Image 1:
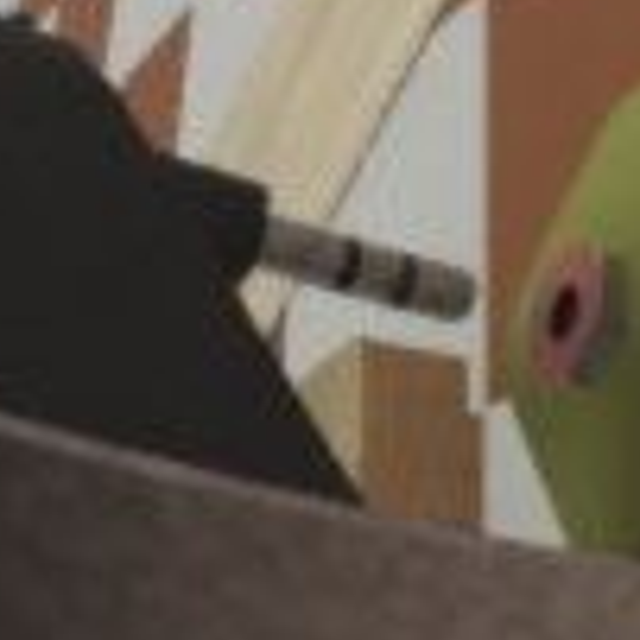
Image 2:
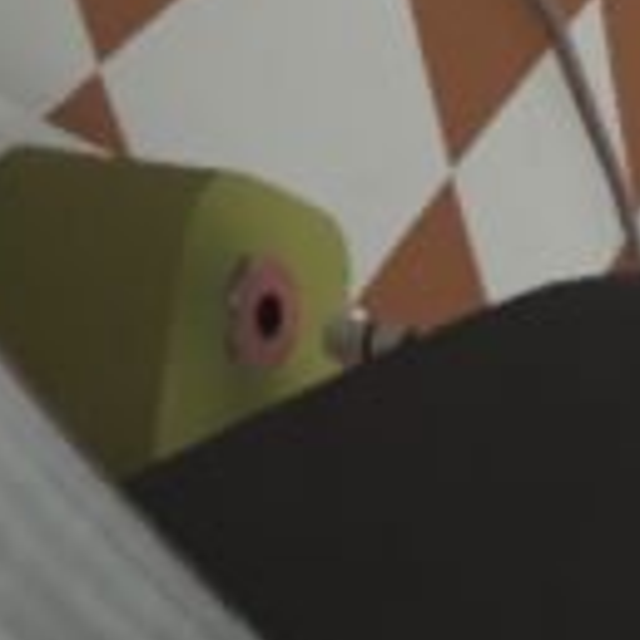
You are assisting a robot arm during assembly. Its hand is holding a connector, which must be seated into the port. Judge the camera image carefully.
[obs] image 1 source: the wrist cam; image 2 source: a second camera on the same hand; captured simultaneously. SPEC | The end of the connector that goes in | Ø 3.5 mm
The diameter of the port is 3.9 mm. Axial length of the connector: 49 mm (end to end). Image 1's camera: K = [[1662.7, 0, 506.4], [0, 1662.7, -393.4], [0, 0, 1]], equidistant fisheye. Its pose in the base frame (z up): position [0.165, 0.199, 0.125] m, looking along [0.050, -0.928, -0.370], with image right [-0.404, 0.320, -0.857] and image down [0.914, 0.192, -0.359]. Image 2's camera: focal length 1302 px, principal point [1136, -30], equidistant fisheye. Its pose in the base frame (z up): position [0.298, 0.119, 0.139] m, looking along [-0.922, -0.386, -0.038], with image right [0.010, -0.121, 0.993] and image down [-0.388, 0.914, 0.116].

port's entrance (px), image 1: [563, 313]
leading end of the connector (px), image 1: [468, 299]
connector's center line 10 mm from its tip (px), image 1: [313, 256]
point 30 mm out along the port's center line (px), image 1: [96, 177]
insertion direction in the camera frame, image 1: [0.89, 0.38, 0.27]
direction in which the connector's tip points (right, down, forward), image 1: [0.89, 0.38, 0.27]
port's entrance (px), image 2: [268, 315]
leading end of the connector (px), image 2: [330, 337]
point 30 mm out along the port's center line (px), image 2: [594, 360]
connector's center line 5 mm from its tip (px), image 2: [381, 345]
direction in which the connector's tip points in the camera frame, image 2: [-1.00, -0.02, 0.00]
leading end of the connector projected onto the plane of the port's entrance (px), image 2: [265, 326]
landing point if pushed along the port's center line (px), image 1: [566, 323]
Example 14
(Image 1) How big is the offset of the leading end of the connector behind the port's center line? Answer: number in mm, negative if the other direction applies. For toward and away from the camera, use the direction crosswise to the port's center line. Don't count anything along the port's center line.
-0.7
